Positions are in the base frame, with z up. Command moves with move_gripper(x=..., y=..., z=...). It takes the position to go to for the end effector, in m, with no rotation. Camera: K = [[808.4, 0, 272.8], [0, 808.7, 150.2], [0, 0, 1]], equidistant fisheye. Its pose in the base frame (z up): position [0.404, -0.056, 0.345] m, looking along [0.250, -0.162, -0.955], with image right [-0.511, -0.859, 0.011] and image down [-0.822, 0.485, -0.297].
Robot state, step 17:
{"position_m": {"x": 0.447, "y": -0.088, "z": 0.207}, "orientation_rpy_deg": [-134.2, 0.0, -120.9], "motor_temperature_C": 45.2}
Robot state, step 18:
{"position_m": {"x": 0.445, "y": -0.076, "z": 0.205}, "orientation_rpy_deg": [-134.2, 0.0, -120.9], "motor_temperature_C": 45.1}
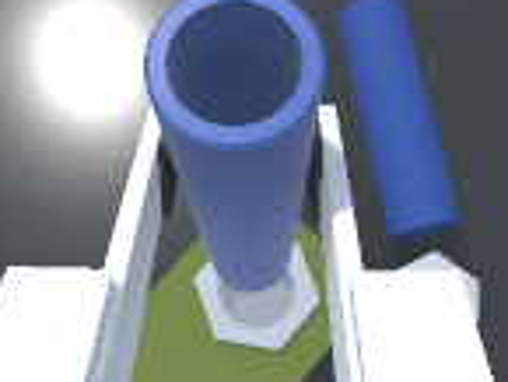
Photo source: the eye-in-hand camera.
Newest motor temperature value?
45.1 C
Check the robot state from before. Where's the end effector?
{"x": 0.445, "y": -0.076, "z": 0.205}
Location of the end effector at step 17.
{"x": 0.447, "y": -0.088, "z": 0.207}
